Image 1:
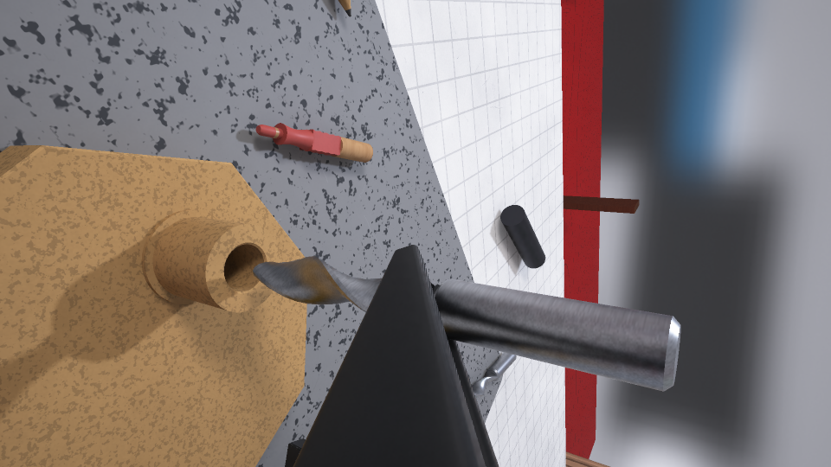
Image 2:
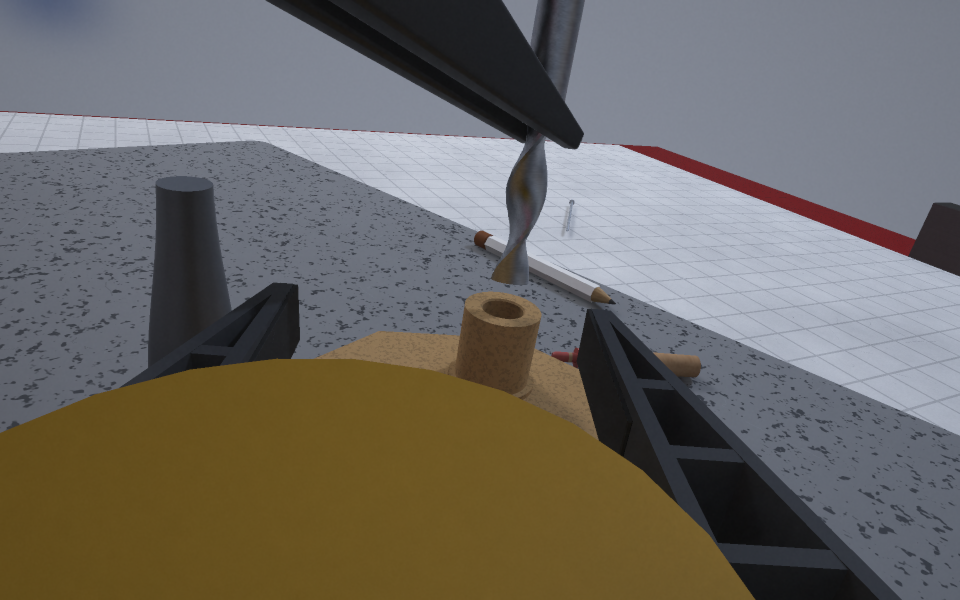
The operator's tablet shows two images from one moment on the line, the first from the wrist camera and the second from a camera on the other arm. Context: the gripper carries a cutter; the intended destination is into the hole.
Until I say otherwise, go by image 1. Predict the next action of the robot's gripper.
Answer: It's lined up and straight, so guide it straight in.
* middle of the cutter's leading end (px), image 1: (271, 271)
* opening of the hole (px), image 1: (246, 268)
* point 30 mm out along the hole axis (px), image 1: (333, 286)
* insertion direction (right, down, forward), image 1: [-0.84, -0.10, 0.54]
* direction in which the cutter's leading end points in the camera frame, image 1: [-0.84, -0.10, 0.54]
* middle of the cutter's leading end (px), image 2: (509, 280)
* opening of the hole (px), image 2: (503, 308)
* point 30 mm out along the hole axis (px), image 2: (521, 210)
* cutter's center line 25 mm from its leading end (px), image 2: (525, 197)
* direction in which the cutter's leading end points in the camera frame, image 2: [-0.15, 0.90, 0.42]
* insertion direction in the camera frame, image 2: [-0.15, 0.90, 0.42]
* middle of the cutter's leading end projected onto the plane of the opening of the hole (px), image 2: (504, 308)
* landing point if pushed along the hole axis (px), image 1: (247, 266)

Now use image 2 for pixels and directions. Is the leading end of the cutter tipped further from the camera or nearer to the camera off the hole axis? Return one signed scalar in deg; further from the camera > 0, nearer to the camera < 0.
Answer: 0
